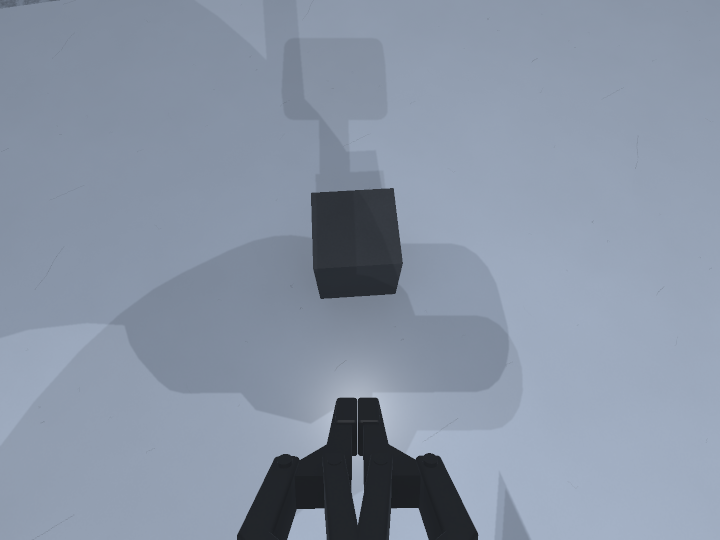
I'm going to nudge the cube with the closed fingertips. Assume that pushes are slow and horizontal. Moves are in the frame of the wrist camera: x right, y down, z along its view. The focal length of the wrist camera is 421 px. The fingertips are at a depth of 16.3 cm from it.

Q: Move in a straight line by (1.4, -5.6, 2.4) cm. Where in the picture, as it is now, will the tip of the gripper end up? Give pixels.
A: (388, 270)

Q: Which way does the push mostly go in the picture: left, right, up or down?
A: up

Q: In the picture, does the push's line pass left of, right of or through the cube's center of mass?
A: Right of it

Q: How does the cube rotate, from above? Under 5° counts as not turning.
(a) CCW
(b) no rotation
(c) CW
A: a
